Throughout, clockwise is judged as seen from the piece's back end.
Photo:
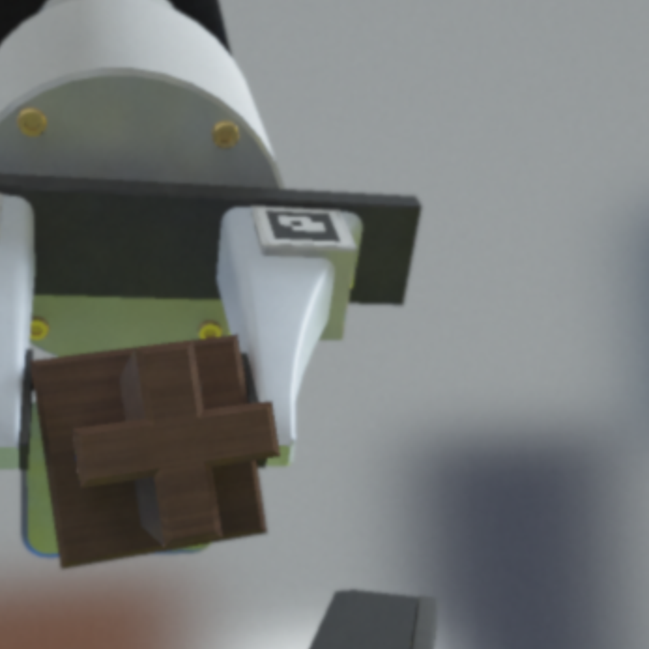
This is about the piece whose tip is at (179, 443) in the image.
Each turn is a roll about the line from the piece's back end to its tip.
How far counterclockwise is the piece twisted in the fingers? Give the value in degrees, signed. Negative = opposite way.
-8

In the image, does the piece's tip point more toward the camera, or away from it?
toward

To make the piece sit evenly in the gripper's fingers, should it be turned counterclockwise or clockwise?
counterclockwise
